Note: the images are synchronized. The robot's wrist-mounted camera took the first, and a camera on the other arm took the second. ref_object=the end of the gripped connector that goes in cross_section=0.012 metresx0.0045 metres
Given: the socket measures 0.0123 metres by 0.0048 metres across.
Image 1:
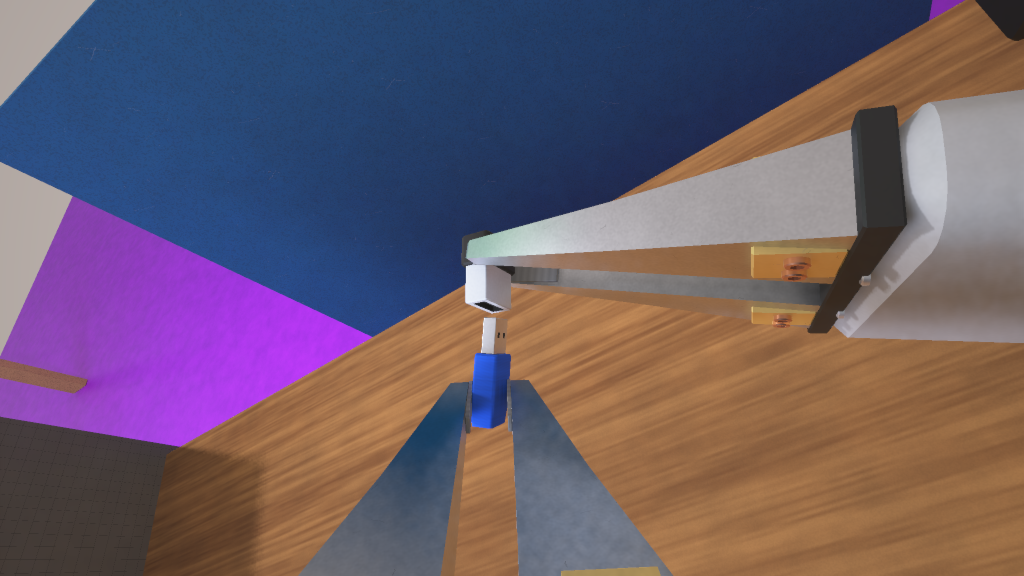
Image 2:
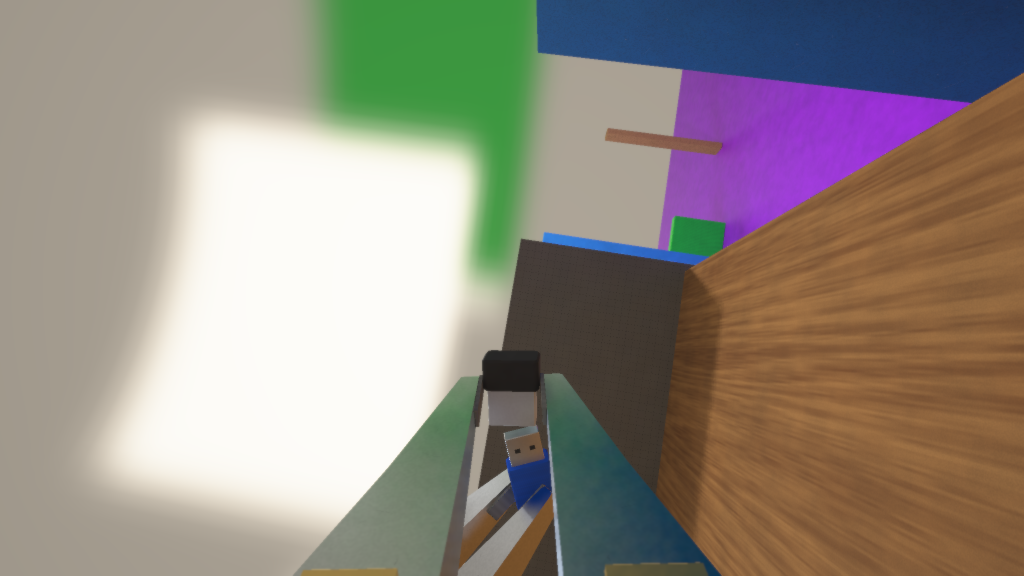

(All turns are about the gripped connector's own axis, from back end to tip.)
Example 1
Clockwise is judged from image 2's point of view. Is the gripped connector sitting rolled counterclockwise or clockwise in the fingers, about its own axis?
clockwise
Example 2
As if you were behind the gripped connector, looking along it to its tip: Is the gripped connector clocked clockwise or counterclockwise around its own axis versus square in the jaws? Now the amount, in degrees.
counterclockwise, 19°
